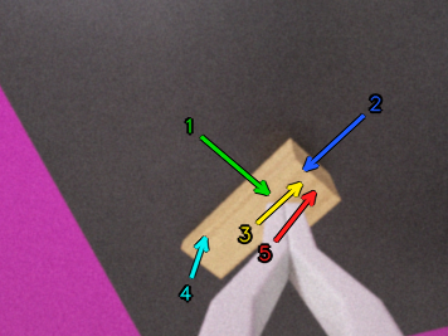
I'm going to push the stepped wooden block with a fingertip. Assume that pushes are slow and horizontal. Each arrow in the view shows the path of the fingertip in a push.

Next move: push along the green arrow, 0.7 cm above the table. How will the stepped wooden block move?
It slides along with almost no turn.
